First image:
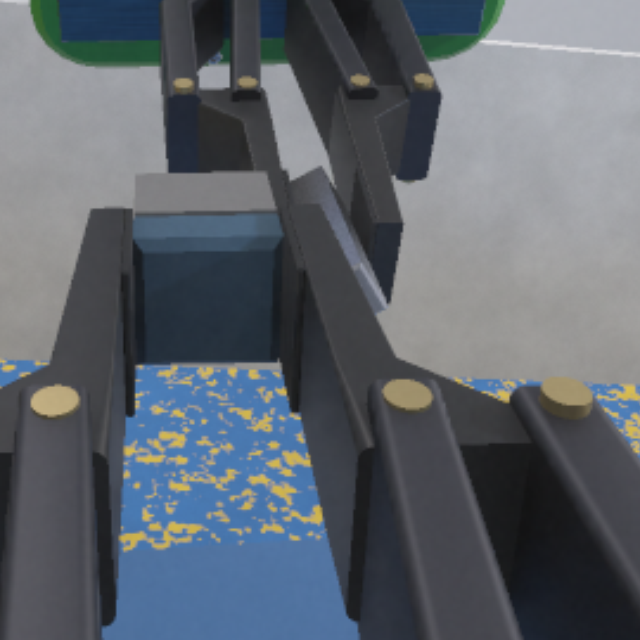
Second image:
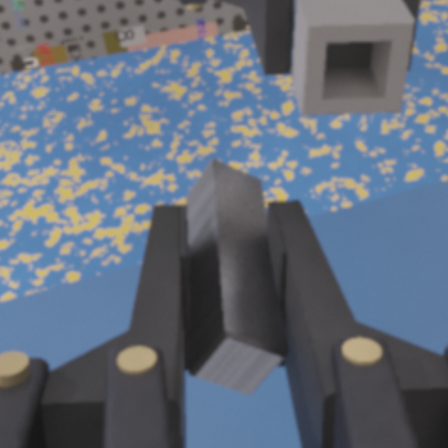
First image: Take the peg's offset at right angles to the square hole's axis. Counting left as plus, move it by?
21.8 mm
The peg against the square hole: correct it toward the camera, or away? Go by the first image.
toward the camera
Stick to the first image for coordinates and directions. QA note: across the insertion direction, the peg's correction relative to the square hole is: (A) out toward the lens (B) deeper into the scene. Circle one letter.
A
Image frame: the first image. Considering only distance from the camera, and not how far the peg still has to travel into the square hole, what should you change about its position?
Move it closer to the camera
